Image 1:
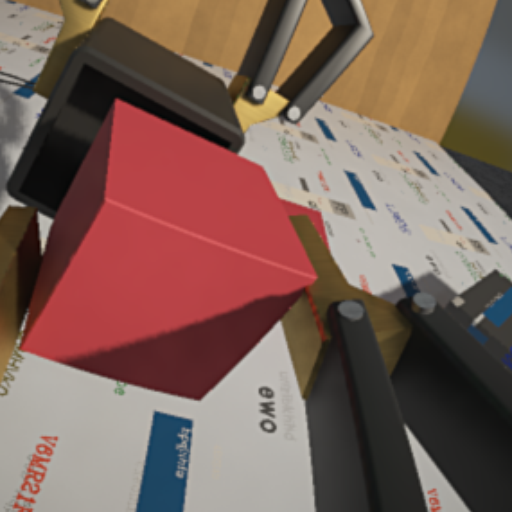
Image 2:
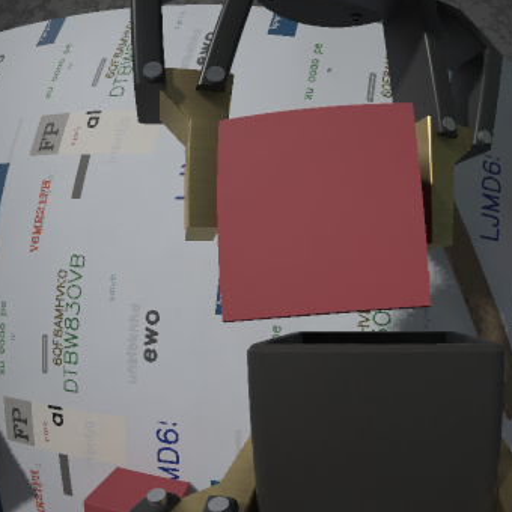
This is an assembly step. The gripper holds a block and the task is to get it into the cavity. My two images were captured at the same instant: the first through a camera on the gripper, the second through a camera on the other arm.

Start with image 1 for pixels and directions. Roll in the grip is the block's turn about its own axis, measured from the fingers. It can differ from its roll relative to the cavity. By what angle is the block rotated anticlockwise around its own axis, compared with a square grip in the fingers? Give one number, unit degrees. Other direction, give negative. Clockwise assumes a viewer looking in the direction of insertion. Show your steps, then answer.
Across its leading end, its midline runs from (80, 167) to (221, 226)
Square in the fingers, that would run from (73, 197) to (232, 197)
So it's rolled about 26° clockwise
So: -26

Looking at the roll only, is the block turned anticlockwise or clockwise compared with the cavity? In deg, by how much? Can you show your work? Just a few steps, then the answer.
Across its leading end, its midline runs from (80, 167) to (221, 226)
Matched to the cavity, that would run from (81, 164) to (220, 228)
So it's rolled about 2° anticlockwise
So: Anticlockwise, 2°

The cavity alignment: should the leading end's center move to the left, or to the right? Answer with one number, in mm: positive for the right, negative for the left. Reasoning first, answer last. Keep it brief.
Leading end at (153, 198), cavity at (120, 169)
Gap along the axis ≈ 6.0 mm
Pushed straight in, it lands at (154, 187)
Its miss has a component of 36.4 px to the right
Scale that way ≈ 3.55 px/mm
Offset = 36.4 / 3.55 = 10.3 mm
So: -10.3

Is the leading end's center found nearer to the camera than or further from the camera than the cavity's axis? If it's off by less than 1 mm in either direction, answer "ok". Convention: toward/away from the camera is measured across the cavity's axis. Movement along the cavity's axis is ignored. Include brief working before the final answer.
Image 1: leading end at (153, 198), cavity at (120, 169)
Image 2: leading end at (331, 313), cavity at (374, 336)
Let g be the gap along the axis, d the offset away from image 1's camera, and s the offset to the right in image 1
s ≈ 10.2 mm
In image 1 it looks 5.9 mm out along the axis: 0.47 g + 0.88 d - 0.07 s = 5.9
In image 2 it looks 6.0 mm out along the axis: 1.0 g + 0.06 d - 0.02 s = 6.0
Solving: g = 5.9 mm, d = 4.3 mm
So: Further

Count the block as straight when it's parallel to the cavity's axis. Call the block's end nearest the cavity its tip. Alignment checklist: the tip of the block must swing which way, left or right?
right

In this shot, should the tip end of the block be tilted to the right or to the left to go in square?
It should be tilted to the right.
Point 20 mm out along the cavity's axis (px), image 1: (112, 207)
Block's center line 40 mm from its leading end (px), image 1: (160, 302)
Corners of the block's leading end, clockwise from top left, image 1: (115, 97), (262, 165), (184, 277), (50, 226)
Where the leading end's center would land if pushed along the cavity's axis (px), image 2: (331, 336)
